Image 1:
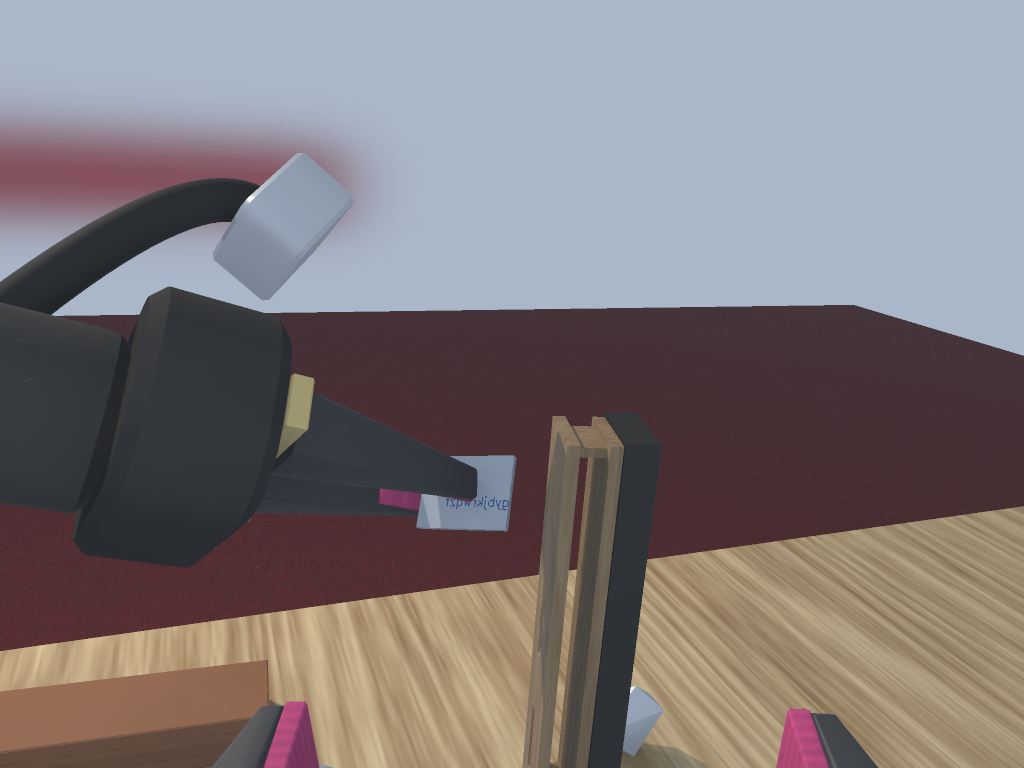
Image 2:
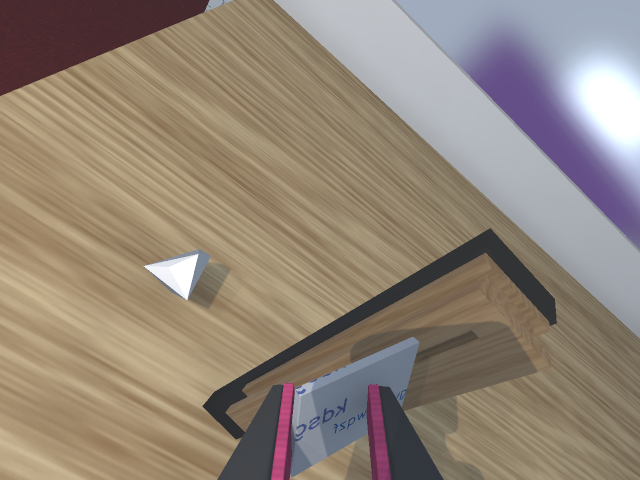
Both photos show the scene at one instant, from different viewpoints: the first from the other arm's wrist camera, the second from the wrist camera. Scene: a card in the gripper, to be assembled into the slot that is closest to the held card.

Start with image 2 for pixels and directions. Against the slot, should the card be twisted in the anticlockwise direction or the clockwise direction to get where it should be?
clockwise
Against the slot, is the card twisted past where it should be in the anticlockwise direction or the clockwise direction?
anticlockwise
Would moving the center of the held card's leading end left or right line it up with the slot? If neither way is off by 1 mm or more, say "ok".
right
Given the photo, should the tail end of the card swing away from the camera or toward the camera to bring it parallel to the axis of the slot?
away
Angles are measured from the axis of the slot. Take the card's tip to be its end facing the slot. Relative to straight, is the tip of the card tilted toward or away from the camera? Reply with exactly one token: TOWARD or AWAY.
AWAY
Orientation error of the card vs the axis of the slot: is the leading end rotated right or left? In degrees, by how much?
right, 31.3°
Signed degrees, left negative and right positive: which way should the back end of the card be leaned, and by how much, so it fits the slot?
+31.3°
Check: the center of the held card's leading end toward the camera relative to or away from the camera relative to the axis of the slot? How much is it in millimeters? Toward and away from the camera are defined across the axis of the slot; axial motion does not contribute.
toward, 0.9 mm
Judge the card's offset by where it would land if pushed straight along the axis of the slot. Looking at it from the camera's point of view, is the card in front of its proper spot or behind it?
front
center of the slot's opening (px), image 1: (552, 492)
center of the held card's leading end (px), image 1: (511, 492)
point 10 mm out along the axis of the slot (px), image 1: (521, 492)
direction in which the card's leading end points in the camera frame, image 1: [0.92, -0.05, -0.40]
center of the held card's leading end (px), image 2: (406, 377)
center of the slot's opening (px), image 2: (435, 351)
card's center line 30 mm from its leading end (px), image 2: (301, 431)
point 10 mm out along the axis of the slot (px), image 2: (427, 380)
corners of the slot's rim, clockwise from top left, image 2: (399, 361), (471, 332), (478, 340), (405, 368)
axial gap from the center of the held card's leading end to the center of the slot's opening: 12.4 mm
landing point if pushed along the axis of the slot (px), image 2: (418, 342)
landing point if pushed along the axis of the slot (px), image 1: (549, 493)
